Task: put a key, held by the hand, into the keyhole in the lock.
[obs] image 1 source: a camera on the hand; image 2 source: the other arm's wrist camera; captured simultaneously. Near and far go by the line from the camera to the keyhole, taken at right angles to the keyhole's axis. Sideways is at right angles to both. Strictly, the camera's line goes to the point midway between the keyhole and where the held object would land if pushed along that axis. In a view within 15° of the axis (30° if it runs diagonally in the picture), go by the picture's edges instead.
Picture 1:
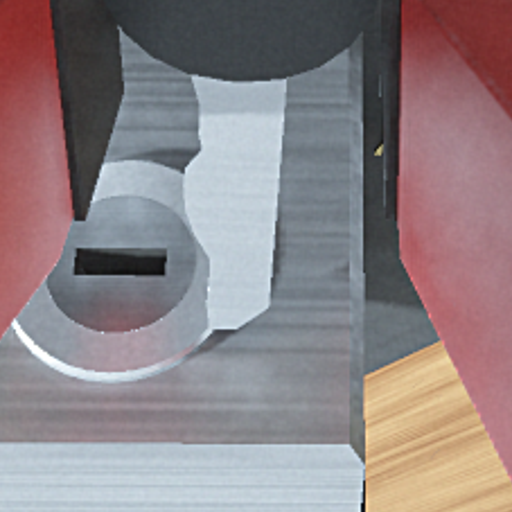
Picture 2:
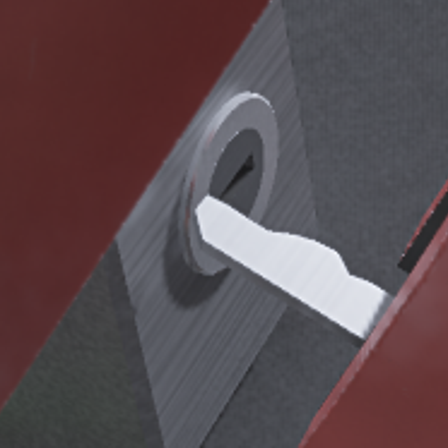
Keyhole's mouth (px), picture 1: [120, 262]
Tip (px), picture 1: [223, 320]
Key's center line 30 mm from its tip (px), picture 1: [237, 47]
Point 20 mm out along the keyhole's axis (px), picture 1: [90, 156]
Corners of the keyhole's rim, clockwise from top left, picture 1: [76, 248], [167, 248], [165, 276], [72, 275]
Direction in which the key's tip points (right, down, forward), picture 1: [-0.09, 0.81, 0.57]
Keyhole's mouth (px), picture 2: [235, 183]
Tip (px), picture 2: [200, 207]
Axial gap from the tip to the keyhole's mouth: 1.9 mm
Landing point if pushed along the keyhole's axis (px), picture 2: [185, 204]
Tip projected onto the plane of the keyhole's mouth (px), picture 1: [224, 328]
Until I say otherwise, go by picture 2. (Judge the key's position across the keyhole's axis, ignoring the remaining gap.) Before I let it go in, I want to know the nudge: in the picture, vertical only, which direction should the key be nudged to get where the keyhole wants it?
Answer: Up
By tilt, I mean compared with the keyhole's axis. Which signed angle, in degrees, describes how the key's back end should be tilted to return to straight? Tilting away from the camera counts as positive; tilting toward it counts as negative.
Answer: -14°
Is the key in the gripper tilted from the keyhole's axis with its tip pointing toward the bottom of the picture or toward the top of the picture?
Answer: Up
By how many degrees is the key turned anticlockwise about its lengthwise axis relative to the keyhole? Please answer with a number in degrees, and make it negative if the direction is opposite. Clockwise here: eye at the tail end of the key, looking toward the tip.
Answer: 0
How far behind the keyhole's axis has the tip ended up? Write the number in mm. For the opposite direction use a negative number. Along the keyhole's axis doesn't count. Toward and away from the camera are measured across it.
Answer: -11.2
